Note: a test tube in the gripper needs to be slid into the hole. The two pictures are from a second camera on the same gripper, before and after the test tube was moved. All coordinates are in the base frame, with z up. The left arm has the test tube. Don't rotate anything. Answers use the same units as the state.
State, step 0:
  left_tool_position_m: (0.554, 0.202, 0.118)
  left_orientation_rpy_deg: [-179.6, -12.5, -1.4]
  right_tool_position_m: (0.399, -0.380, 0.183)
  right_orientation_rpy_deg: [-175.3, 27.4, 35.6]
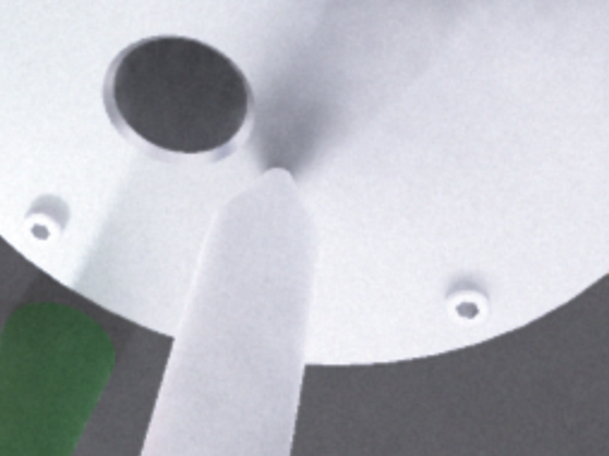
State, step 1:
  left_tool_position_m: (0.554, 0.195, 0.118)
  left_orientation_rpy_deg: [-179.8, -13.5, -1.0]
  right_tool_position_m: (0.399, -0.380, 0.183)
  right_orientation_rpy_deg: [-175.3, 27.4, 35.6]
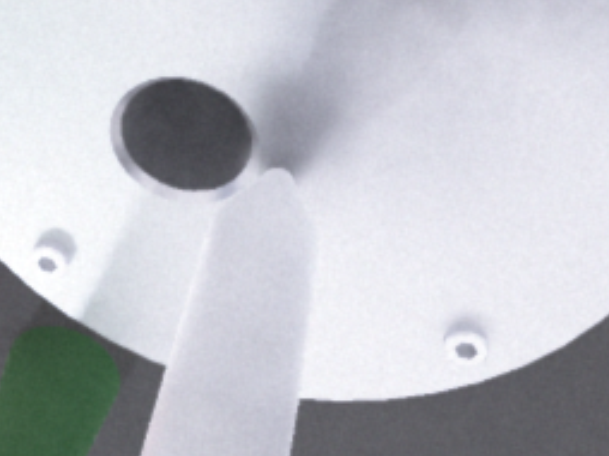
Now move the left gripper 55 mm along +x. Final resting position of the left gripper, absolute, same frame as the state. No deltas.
(0.609, 0.195, 0.118)

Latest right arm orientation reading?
[-175.3, 27.4, 35.6]

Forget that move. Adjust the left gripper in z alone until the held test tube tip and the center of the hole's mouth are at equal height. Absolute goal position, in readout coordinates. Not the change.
(0.554, 0.195, 0.118)
